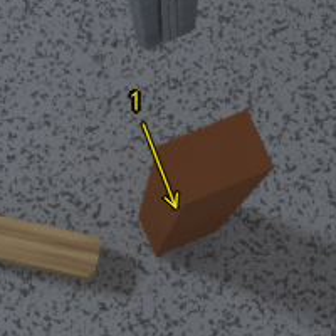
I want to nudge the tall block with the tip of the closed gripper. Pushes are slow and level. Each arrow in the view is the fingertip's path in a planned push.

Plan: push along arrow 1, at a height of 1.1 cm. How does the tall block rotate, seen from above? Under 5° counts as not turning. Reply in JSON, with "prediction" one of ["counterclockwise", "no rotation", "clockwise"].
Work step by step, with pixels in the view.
The push goes from (143, 123) to (175, 207).
In the view, it goes mostly down.
The center of mass is at (192, 196). Projected to the push's height, it's at (179, 219).
The push's line passes through the center of mass.
Pushing down, through the center of mass, slides it with almost no turn.
Answer: {"prediction": "no rotation"}
